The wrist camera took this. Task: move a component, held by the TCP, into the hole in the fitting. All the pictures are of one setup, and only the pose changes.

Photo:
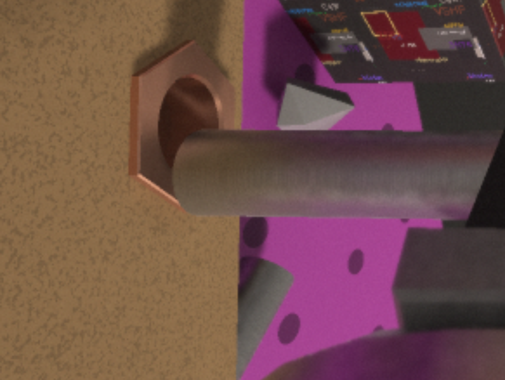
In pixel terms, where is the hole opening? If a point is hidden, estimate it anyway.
[193, 126]

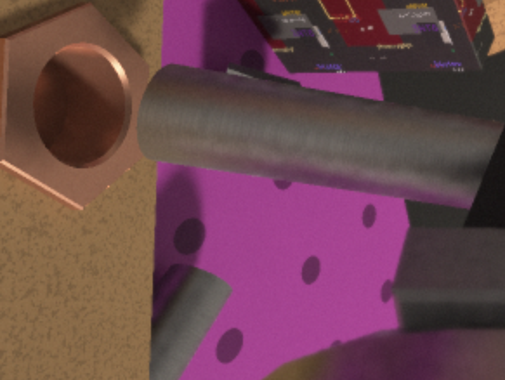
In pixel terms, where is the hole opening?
[88, 105]
